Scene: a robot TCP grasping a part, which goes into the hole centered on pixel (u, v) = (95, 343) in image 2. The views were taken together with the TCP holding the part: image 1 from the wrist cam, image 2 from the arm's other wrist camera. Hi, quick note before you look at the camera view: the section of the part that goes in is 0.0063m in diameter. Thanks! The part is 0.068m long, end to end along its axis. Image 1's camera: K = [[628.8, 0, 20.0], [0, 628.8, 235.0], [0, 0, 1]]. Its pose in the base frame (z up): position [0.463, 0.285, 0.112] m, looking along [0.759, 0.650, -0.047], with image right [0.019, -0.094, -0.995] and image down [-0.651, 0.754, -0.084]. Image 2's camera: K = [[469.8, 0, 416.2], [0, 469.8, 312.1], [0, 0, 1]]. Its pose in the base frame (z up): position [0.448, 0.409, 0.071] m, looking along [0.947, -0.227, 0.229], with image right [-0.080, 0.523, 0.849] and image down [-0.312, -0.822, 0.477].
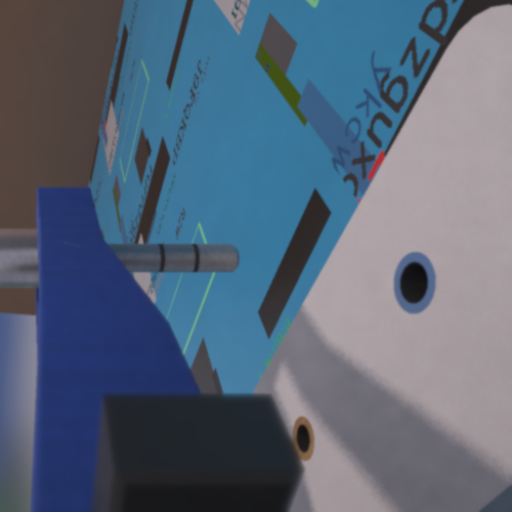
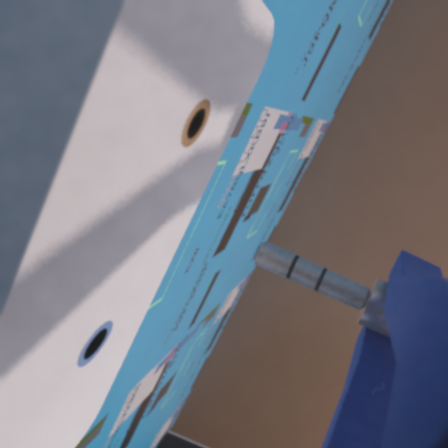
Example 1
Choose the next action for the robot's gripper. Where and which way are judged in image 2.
Swing the part's rear end 4° down in the image and 3° away from the camera, pivoting on its tip. Shift the part 33.4 mm down in the image and 17.3 mm toward the camera. Then guide it straight in.
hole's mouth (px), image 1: (413, 282)
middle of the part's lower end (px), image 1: (236, 258)
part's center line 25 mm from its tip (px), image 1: (123, 258)
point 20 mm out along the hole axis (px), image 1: (294, 272)
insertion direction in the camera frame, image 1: [1.00, 0.08, 0.05]
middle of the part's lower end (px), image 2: (257, 251)
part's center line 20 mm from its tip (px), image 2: (331, 284)
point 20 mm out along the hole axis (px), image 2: (194, 389)
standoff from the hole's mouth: 14.9 mm
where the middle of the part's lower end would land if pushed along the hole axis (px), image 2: (200, 219)
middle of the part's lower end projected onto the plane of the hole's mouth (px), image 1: (301, 263)
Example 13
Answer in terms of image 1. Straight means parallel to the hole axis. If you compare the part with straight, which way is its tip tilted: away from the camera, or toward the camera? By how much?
Toward the camera, 3 degrees
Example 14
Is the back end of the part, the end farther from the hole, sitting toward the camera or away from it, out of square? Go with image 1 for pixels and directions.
Away from it
